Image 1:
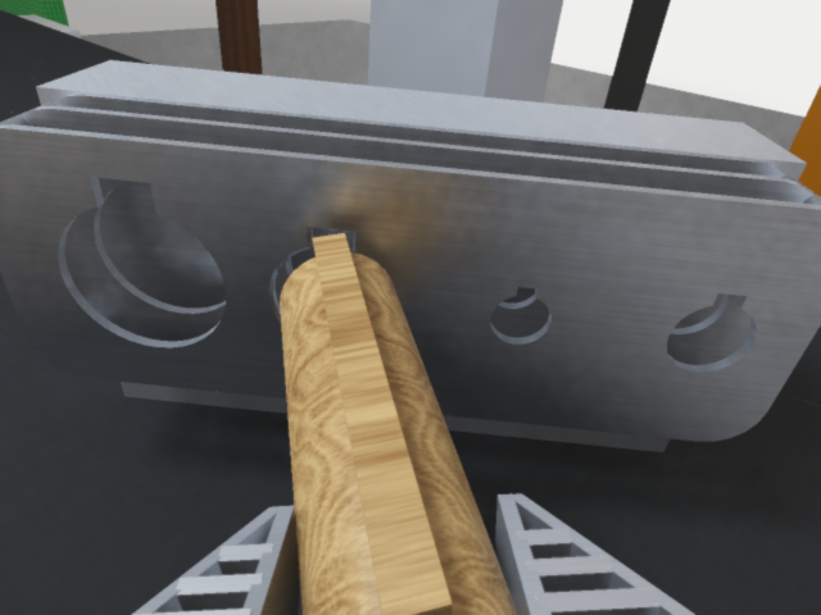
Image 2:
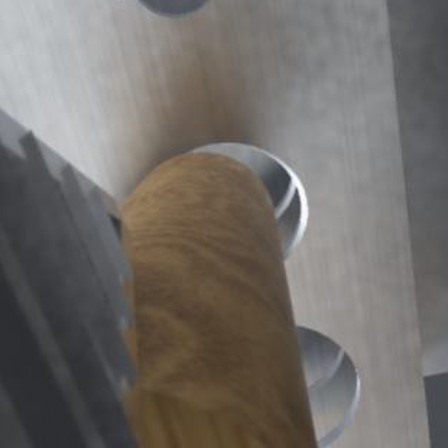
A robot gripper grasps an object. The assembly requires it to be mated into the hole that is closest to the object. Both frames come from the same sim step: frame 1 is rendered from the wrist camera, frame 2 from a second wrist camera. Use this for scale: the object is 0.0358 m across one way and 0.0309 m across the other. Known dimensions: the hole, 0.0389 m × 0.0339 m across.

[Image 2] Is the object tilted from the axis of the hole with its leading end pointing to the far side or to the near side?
far side
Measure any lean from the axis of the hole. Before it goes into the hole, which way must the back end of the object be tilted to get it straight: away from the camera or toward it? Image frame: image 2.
The back end must be tilted 17° away from the camera.
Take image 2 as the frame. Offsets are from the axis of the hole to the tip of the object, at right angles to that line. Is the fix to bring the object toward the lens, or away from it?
Away from the lens, 2 mm.
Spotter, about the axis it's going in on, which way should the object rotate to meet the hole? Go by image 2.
Clockwise
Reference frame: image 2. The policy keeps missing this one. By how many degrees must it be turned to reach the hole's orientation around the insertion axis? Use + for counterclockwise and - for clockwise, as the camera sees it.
-7°
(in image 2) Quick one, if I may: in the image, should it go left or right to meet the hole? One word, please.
right
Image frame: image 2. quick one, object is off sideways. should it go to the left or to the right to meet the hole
to the right
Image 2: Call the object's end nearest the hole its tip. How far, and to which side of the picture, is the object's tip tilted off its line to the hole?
3° to the right
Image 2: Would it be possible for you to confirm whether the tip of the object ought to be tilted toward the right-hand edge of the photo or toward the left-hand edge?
It ought to be tilted toward the left-hand edge.
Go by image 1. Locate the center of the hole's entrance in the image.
(331, 301)
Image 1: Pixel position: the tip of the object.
(338, 301)
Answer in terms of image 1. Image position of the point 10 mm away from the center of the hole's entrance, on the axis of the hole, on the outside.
(324, 321)
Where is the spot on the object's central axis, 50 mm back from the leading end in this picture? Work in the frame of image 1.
(370, 443)
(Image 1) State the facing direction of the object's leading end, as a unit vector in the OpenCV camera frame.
[-0.23, -0.57, 0.79]
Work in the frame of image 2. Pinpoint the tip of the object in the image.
(202, 224)
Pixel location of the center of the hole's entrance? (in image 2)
(227, 216)
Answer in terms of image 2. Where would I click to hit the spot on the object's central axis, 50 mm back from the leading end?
(174, 326)
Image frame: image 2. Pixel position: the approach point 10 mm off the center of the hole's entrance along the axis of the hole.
(227, 242)
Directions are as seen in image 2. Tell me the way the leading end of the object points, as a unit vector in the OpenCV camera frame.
[-0.04, -0.06, 1.00]
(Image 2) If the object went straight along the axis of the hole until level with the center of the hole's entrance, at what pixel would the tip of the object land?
(203, 208)
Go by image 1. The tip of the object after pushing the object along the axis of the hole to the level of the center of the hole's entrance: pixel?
(342, 288)
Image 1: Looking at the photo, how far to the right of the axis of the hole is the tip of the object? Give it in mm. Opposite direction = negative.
2
